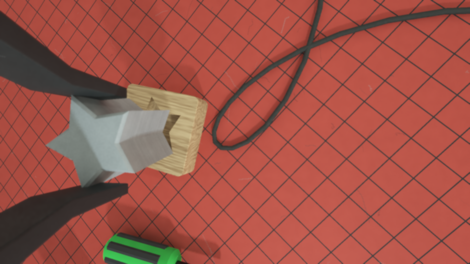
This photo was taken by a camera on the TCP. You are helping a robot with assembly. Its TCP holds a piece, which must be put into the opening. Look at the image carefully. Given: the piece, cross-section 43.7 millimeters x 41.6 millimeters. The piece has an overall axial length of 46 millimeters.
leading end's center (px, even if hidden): [144, 132]
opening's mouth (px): [153, 128]
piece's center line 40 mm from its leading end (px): [99, 142]
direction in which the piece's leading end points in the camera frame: [0.11, -0.11, 0.99]
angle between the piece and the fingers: 11 deg
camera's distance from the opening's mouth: 17.6 cm
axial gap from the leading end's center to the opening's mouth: 21 mm
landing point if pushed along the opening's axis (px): [163, 133]
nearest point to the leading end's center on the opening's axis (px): [133, 127]
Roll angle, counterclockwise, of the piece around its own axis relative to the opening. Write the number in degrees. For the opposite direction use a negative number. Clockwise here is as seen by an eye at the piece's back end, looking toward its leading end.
+15
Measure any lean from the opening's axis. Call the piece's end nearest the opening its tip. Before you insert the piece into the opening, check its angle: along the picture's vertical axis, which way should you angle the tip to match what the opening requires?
Down
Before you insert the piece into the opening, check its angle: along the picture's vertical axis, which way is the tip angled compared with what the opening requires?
Up
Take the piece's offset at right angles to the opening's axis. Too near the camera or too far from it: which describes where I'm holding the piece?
Too near the camera.
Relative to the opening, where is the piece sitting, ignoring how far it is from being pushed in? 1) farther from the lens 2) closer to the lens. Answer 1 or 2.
2
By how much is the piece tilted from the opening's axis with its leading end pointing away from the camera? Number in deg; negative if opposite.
+8
